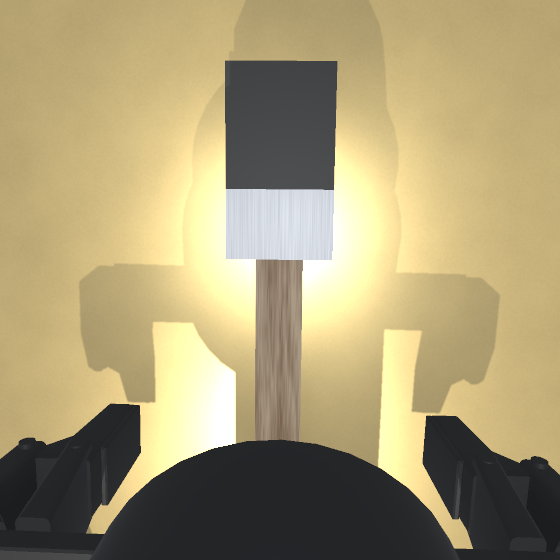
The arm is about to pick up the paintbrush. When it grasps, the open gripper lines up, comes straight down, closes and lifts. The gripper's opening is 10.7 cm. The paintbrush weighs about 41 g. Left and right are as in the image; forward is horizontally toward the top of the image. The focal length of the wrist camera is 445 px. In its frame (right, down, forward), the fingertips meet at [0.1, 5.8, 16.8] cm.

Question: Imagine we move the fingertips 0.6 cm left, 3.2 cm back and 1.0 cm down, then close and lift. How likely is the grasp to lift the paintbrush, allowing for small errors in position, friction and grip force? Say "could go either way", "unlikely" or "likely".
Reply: could go either way
